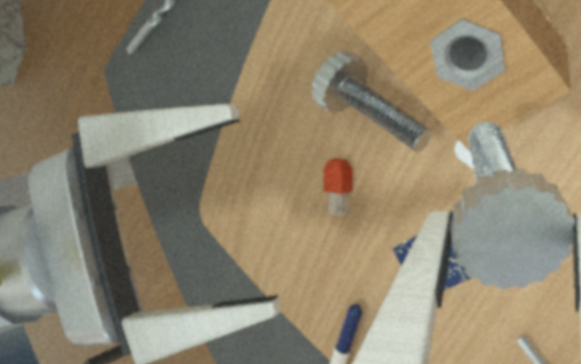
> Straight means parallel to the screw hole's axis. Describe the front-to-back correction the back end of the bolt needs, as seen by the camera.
Leaning away from the camera

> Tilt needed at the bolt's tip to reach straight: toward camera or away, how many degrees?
Toward, 13°

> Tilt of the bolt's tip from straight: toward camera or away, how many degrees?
Away, 13°

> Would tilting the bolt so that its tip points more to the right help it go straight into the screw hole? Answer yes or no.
yes

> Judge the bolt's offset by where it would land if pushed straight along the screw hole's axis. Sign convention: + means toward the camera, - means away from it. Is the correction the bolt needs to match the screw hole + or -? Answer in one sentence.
The correction is +.

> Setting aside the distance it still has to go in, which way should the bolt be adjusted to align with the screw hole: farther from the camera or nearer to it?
Nearer

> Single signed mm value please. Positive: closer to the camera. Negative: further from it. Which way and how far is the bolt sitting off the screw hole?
-23

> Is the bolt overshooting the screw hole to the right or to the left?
right
